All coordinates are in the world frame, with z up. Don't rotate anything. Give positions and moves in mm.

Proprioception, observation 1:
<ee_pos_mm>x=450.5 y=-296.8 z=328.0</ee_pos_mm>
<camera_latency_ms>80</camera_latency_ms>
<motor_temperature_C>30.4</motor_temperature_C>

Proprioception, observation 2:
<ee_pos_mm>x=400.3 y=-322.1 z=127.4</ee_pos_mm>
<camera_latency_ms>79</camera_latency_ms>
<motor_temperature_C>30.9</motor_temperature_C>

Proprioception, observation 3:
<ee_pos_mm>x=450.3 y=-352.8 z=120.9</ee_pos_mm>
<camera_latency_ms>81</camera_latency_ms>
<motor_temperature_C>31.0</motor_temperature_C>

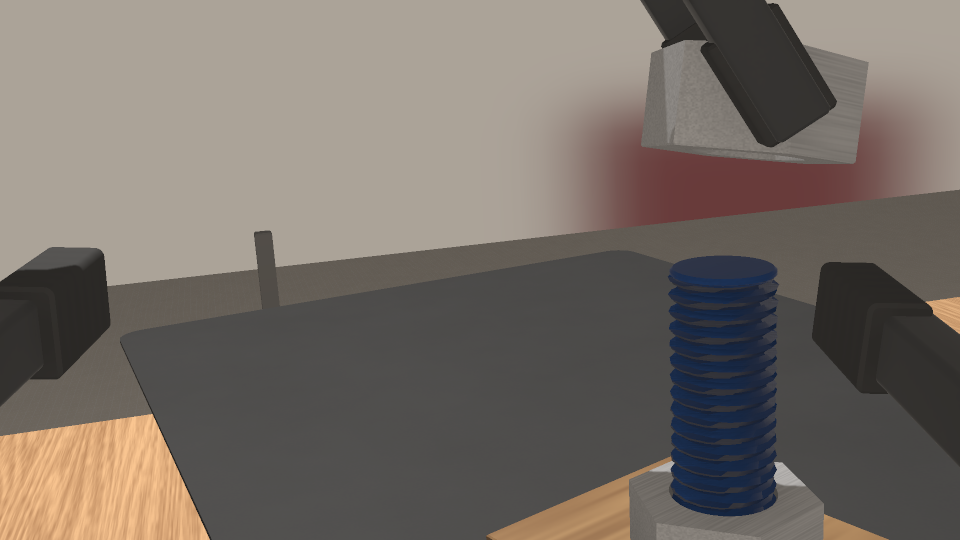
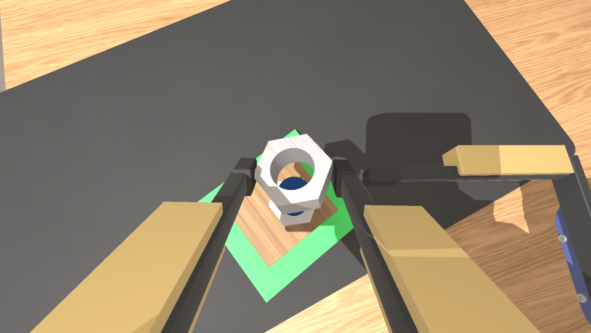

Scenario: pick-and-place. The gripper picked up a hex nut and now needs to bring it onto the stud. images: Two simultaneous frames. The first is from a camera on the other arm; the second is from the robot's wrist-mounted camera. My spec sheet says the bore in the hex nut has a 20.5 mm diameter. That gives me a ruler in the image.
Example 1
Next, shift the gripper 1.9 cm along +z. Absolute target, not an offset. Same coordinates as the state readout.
x=450.3 y=-352.8 z=139.9

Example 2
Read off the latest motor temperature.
31.0 C
